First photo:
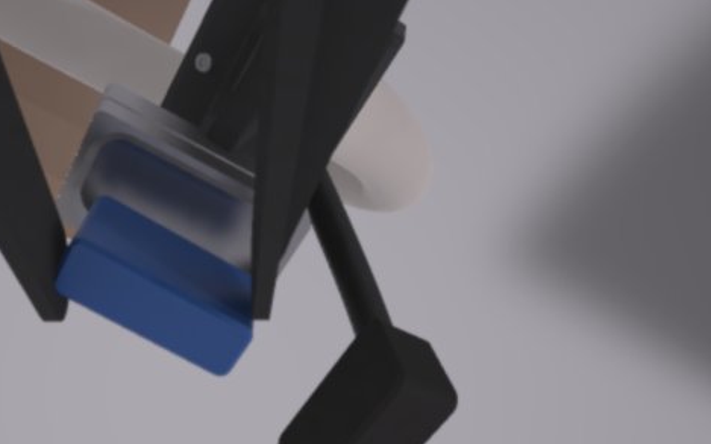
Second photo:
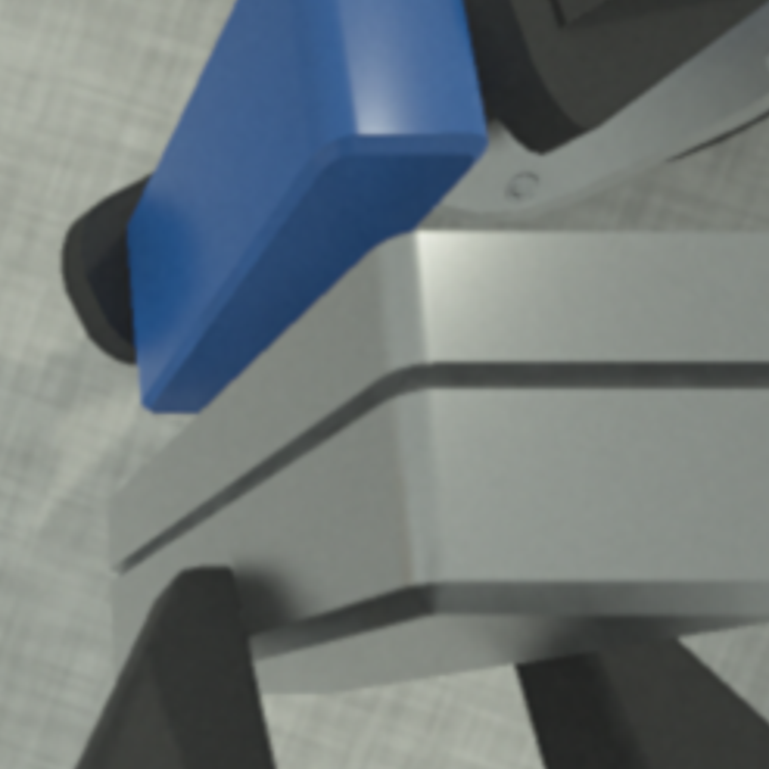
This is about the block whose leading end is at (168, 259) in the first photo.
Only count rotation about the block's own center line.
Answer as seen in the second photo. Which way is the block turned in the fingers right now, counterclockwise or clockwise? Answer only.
counterclockwise
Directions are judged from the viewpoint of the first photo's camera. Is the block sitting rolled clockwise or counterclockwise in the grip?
clockwise
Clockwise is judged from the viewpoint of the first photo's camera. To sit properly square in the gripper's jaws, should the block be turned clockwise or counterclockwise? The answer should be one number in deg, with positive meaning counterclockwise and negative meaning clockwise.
30
